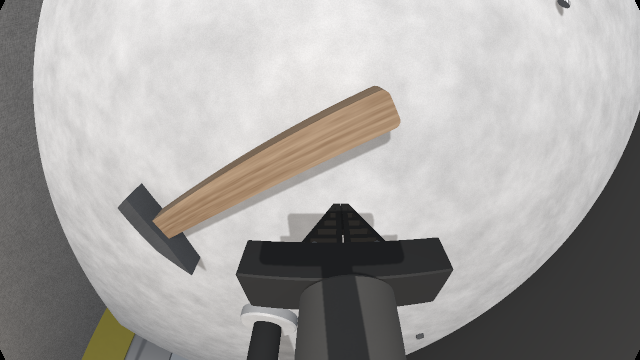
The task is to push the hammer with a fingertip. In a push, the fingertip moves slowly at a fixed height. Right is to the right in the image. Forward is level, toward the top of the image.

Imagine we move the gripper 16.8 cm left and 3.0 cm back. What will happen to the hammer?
It slides, and turns counterclockwise by about 20° (seen from above).
